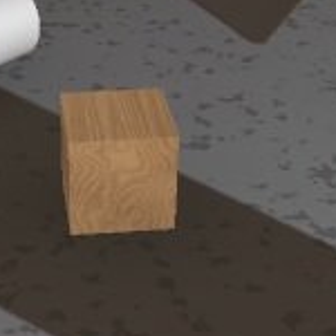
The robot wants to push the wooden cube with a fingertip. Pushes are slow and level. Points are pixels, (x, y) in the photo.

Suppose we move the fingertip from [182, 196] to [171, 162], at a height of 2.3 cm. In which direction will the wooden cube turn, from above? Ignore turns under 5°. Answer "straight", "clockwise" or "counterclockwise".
counterclockwise
